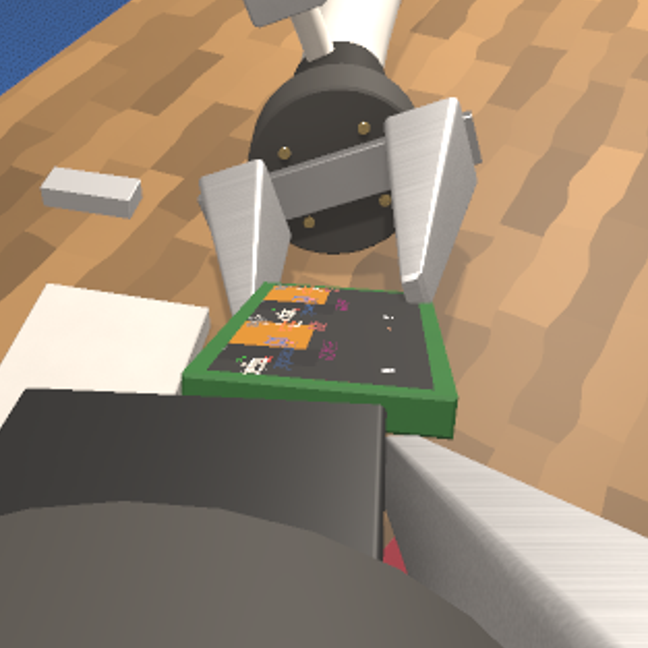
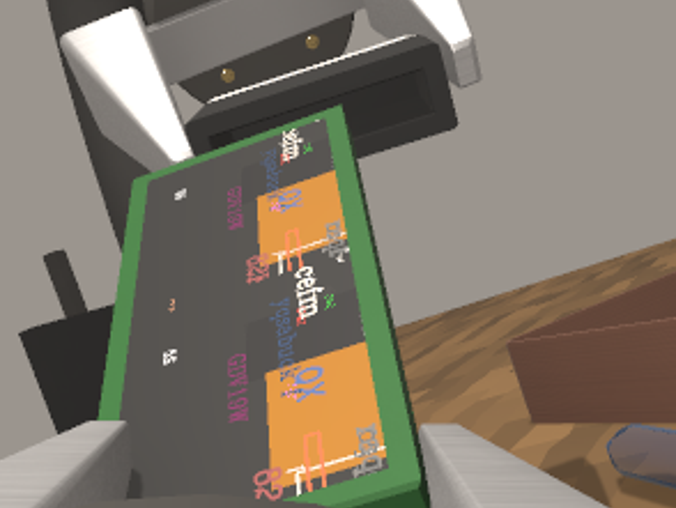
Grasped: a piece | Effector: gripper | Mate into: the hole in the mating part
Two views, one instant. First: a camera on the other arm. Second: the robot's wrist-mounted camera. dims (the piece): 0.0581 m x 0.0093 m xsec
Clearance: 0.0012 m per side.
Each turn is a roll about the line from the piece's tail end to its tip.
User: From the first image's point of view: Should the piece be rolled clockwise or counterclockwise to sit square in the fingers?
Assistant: Counterclockwise
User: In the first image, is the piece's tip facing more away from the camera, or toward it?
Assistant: Toward
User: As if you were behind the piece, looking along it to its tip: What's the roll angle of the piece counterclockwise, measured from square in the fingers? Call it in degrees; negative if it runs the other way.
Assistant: 20
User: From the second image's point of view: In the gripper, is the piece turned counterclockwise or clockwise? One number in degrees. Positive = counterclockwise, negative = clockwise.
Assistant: 20
